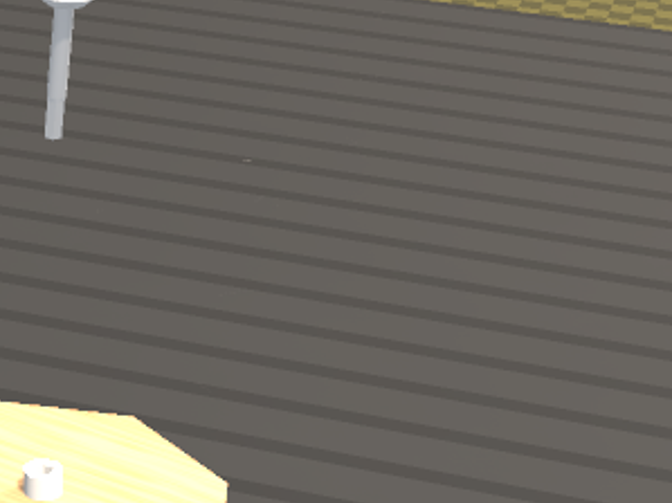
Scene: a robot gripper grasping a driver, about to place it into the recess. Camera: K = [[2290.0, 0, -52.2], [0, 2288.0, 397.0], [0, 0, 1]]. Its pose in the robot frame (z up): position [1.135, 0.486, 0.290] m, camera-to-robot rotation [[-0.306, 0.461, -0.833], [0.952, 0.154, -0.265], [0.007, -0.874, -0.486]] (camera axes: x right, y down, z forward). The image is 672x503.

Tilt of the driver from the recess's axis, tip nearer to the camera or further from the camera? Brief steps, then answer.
Tip at [52, 136]
30 mm back along its center line: [64, 10]
If it were straight, that would be at [56, 4]
The difference has a component of 4.3 px nearer to the camera
At about 1.59 px/mm, that's 4.3 / 1.59 = 2.7 mm
Its top leans asin(2.7 / 30) = 5° that way, so its tip points further from the camera
Final answer: Further
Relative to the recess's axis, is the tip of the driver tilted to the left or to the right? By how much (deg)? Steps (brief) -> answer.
Tip at [52, 136]
30 mm back along its center line: [64, 10]
If it were straight, that would be at [56, 4]
The difference has a component of 7.4 px to the right
At about 4.73 px/mm, that's 7.4 / 4.73 = 1.6 mm
Its top leans asin(1.6 / 30) = 3° that way, so its tip points to the left
Final answer: Left, 3°
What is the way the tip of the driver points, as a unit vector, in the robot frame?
[-0.07, -0.07, -0.99]
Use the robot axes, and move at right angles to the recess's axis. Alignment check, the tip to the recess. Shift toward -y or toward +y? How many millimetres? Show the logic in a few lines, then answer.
Move to the right ≈ 0.2 mm, along [-0.26, 0.97, 0.00]
Move further from the camera ≈ 0.0 mm, along [-0.97, -0.26, 0.00]
y: 0.2 × 0.97 + 0.0 × -0.26 = 0.2 mm
Final answer: +y, 0.2 mm
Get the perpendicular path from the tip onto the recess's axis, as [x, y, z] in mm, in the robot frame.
[0.0, 0.2, 0.0]
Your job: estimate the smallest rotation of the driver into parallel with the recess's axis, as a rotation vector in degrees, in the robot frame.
[4, -4, 0]
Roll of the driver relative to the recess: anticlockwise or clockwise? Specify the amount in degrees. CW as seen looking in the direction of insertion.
Hard to tell from this view: somewhere between 27° clockwise and 28° anticlockwise. I'd look again from closer, or from another side.
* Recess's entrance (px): [43, 469]
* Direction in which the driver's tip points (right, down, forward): [-0.05, 0.82, 0.56]
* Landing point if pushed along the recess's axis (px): [42, 469]
